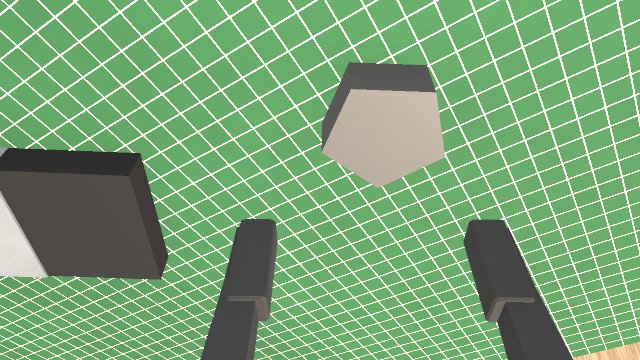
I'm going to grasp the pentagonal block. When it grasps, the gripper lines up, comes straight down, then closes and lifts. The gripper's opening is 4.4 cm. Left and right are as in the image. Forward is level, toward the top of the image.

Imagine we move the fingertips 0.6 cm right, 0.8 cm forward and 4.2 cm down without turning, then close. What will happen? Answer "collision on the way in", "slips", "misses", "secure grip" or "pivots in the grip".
secure grip

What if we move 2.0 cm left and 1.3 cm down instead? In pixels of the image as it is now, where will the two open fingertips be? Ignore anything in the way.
[202, 193] and [374, 193]

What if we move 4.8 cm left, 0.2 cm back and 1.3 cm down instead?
[98, 199] and [267, 199]
